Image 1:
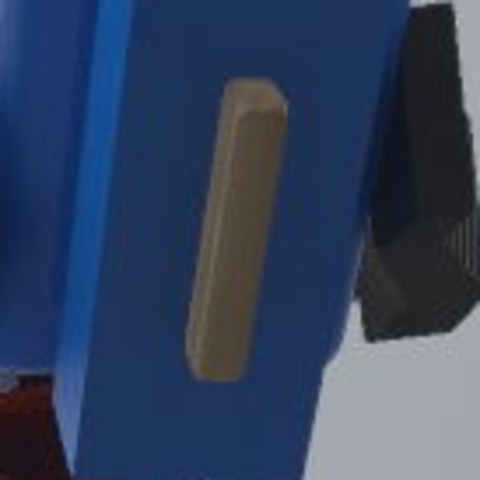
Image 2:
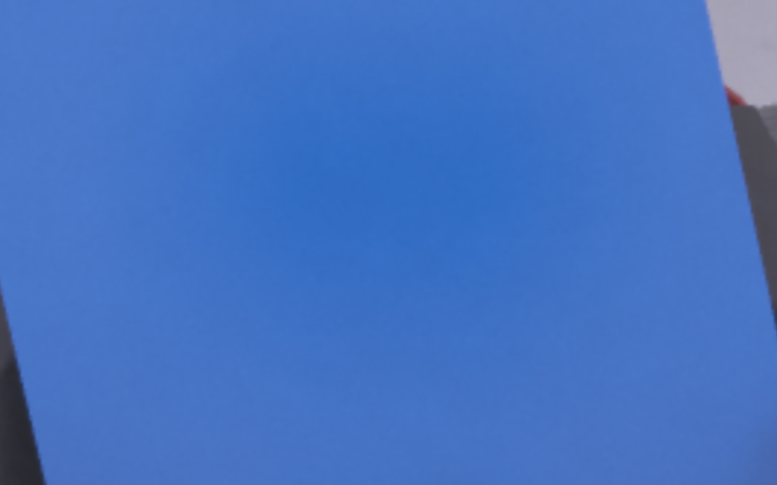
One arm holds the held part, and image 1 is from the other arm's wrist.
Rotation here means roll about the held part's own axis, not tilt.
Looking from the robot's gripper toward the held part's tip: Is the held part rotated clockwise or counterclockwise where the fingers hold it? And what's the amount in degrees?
counterclockwise, 10°

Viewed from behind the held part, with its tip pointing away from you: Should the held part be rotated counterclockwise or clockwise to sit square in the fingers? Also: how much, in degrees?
clockwise, 10°

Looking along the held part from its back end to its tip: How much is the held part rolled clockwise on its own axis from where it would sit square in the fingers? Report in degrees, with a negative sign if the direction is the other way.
-10

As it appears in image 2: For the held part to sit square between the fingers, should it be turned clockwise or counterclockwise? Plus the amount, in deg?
clockwise, 10°
